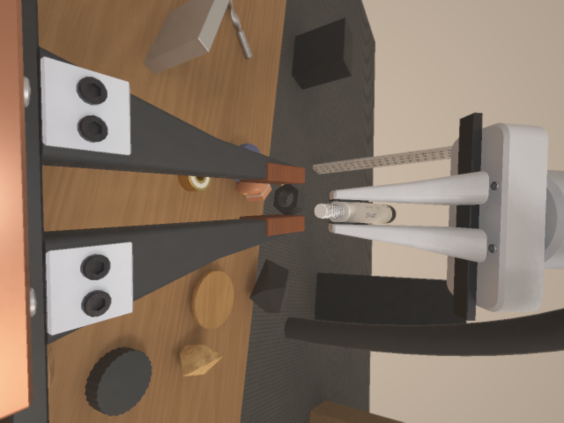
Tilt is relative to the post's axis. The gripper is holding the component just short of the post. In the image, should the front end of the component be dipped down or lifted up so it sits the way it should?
up

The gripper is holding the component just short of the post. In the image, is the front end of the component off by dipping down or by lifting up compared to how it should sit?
down

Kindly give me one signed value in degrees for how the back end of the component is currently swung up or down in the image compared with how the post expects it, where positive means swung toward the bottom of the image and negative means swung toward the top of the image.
-8°

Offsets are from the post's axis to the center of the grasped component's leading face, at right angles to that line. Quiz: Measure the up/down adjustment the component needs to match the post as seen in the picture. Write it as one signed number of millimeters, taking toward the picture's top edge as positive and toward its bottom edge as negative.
-3.9 mm

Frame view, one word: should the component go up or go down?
down
